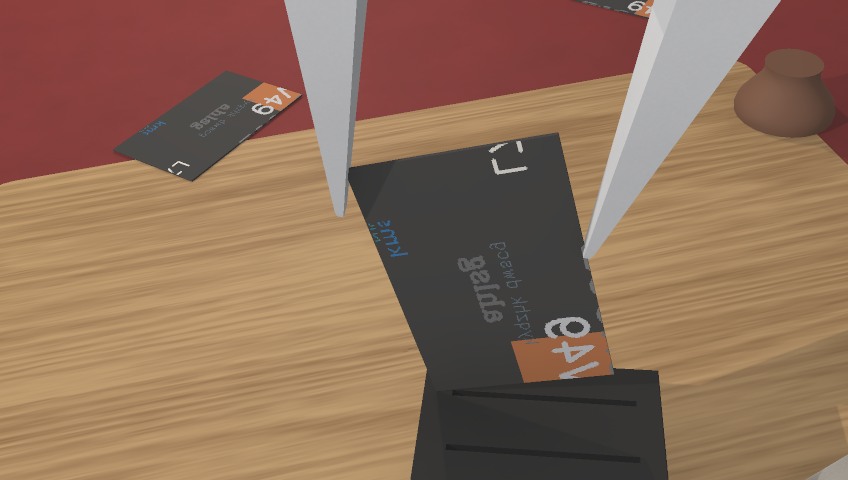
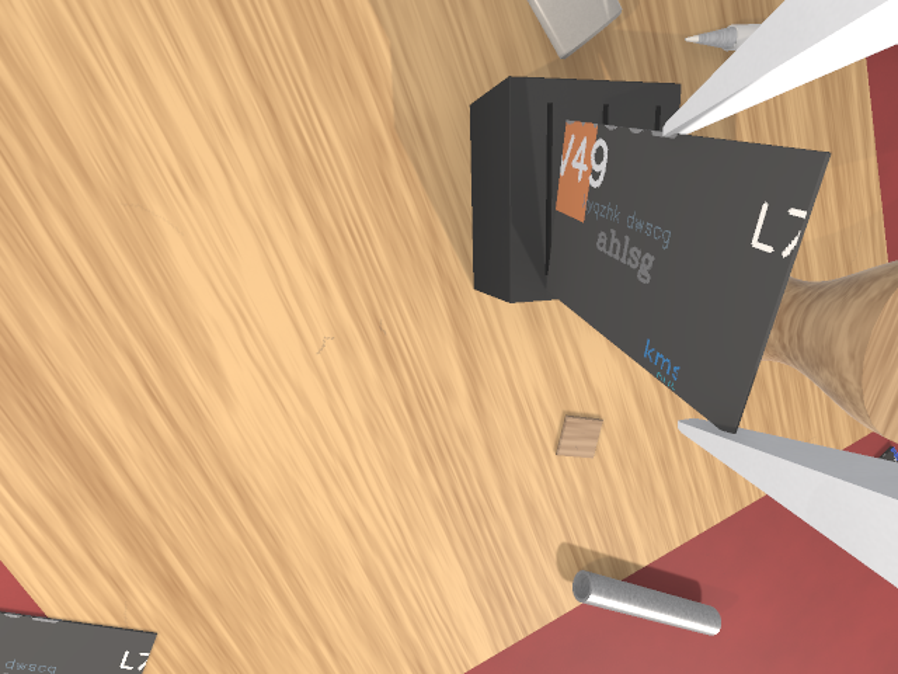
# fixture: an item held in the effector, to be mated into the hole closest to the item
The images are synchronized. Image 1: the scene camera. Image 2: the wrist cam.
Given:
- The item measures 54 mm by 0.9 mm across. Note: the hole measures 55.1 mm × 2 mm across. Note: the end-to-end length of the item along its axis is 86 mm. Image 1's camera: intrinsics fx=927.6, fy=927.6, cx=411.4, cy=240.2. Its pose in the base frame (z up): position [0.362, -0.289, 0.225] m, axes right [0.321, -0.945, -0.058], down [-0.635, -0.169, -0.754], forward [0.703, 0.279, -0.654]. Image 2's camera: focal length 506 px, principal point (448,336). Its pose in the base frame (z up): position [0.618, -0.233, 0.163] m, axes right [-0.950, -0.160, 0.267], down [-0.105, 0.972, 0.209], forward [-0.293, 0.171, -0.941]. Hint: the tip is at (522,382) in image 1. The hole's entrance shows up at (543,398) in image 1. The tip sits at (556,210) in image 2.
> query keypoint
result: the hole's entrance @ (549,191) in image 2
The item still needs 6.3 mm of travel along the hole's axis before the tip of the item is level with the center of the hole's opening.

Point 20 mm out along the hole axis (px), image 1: (545,353)
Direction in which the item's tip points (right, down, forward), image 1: [0.28, 0.74, 0.60]
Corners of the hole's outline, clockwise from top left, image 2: (547,103), (553,103), (550,273), (545,274)
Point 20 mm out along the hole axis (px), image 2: (579,187)
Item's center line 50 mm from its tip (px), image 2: (650,255)
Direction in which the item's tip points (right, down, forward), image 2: [-0.27, -0.43, 0.86]
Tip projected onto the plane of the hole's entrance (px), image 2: (547,211)
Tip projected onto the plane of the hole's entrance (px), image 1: (522,395)
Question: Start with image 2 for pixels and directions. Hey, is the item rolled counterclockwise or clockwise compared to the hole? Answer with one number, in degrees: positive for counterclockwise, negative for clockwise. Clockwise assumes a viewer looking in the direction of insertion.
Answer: 0
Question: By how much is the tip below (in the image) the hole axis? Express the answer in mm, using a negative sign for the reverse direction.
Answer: +6.2
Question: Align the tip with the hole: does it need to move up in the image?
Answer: Yes
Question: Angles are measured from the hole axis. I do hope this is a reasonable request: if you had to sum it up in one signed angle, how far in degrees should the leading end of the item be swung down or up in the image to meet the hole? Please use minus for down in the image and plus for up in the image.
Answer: -13°
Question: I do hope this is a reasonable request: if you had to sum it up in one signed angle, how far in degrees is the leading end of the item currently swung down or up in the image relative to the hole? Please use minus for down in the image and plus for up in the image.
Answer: +13°
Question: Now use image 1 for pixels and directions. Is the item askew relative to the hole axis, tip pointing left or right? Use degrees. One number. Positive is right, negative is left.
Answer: +13
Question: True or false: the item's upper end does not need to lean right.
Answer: false
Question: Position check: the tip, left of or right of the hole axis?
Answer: Left
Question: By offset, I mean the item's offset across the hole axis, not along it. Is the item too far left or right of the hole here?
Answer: left
